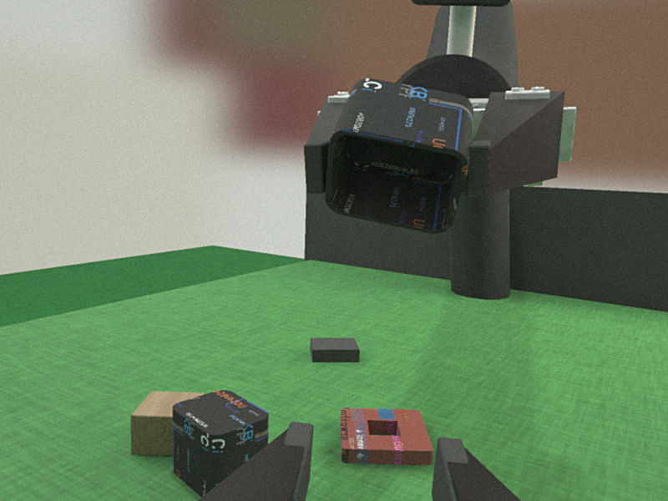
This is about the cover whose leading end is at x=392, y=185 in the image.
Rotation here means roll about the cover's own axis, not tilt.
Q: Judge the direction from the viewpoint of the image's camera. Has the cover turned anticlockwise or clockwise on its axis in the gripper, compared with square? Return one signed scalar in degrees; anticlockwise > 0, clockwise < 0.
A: -14
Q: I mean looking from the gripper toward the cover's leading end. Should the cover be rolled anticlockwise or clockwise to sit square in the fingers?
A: clockwise
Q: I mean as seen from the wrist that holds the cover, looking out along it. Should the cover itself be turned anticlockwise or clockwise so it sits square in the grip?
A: clockwise
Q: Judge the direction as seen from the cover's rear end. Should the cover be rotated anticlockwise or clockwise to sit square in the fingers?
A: clockwise
